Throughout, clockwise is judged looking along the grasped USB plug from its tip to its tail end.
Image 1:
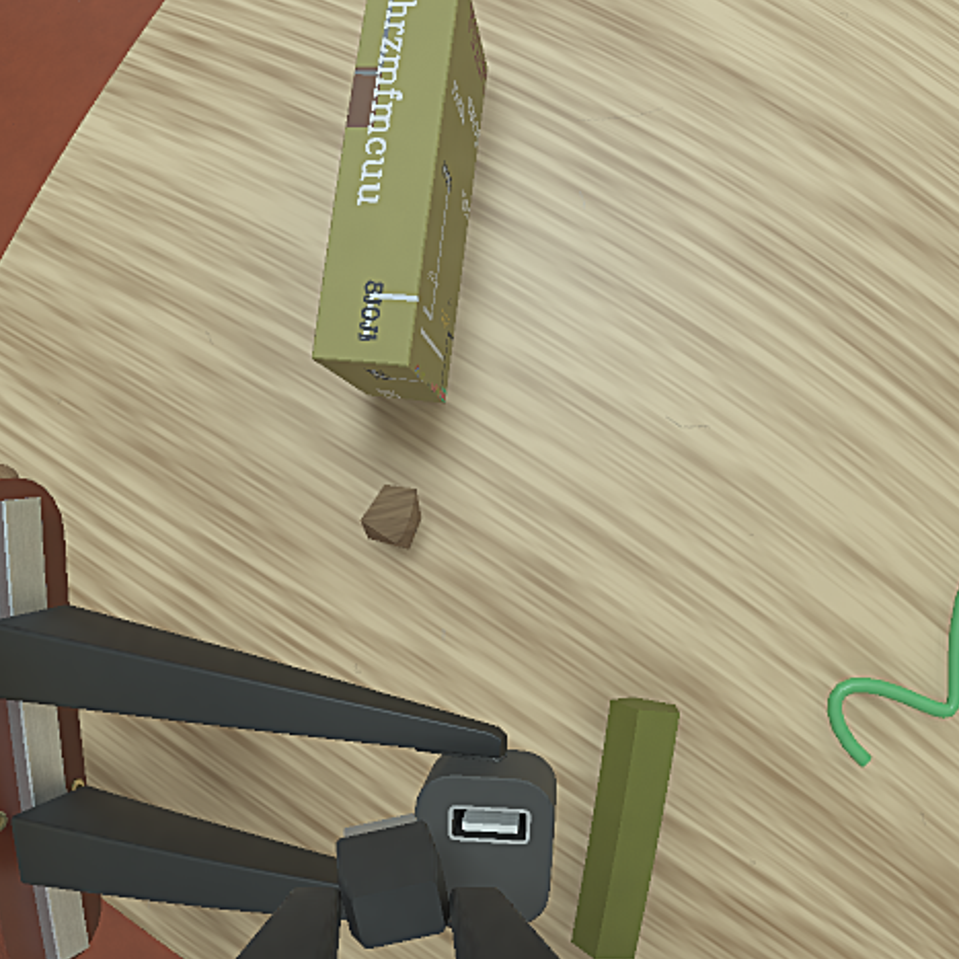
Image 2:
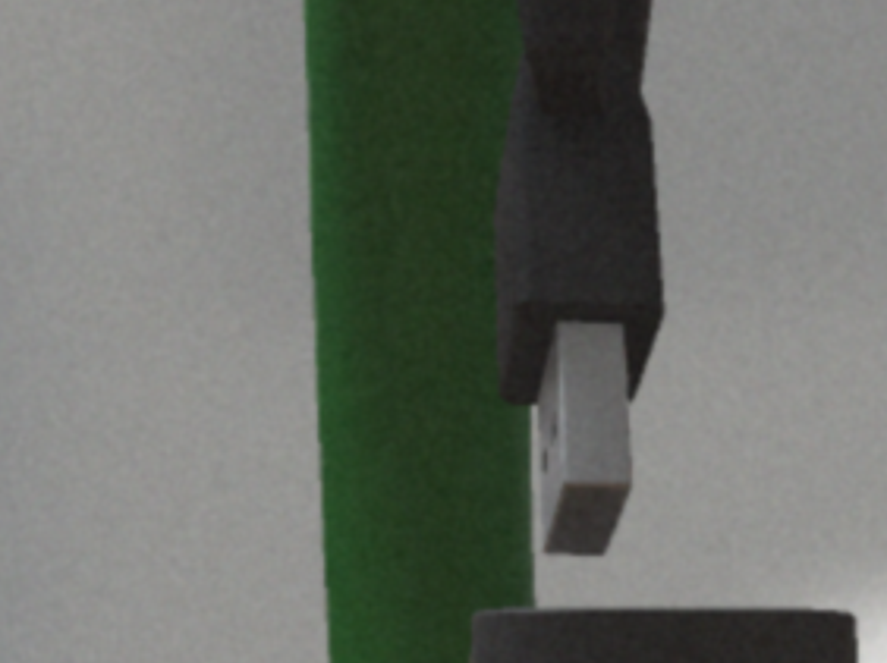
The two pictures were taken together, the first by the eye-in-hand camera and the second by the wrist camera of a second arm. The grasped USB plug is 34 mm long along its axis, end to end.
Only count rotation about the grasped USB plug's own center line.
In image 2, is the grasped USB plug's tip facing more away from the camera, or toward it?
Toward

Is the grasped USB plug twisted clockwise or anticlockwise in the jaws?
Clockwise
